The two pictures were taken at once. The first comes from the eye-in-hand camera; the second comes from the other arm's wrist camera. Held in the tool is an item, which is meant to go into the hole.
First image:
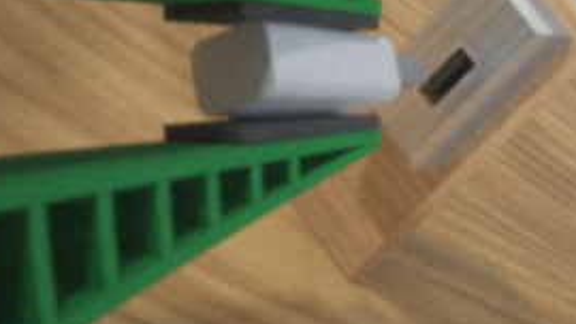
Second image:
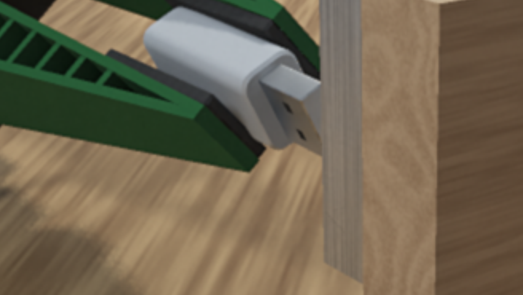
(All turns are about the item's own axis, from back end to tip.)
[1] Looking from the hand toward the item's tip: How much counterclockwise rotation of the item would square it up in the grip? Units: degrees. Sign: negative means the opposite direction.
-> -15
